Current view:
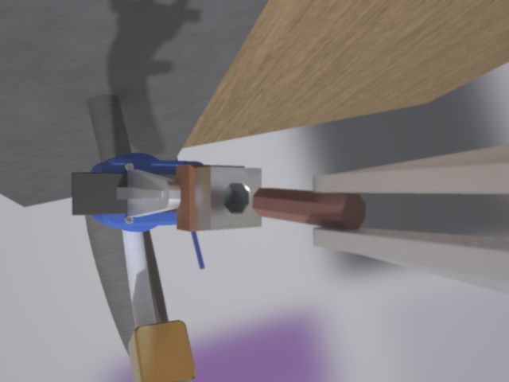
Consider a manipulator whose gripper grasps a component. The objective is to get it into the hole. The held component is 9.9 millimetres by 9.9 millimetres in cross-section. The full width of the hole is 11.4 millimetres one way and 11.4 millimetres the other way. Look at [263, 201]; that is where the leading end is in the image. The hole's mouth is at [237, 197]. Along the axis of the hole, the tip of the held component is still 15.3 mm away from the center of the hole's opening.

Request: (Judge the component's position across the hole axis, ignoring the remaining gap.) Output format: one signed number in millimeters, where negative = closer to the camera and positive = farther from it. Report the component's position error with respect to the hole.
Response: 1
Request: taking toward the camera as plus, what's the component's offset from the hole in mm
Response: -1 mm
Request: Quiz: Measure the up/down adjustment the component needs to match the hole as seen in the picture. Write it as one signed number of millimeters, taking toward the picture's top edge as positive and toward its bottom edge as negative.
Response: +1 mm
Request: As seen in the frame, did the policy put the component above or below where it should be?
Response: Below
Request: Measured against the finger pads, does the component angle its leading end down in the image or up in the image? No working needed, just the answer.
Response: Up
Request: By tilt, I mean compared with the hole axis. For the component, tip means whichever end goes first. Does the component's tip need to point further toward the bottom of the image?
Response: Yes
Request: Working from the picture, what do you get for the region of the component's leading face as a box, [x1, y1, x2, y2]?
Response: [252, 187, 274, 216]
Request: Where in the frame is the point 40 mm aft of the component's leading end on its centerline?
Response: [352, 212]
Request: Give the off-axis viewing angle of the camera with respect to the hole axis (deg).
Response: 34°
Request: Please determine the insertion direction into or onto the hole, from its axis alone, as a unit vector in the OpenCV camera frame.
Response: [-0.59, 0.00, 0.81]
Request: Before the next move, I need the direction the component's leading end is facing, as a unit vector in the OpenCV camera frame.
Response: [-0.59, -0.05, 0.81]
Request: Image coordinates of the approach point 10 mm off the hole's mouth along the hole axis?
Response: [252, 198]
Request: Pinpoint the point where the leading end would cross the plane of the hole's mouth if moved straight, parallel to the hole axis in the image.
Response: [239, 200]
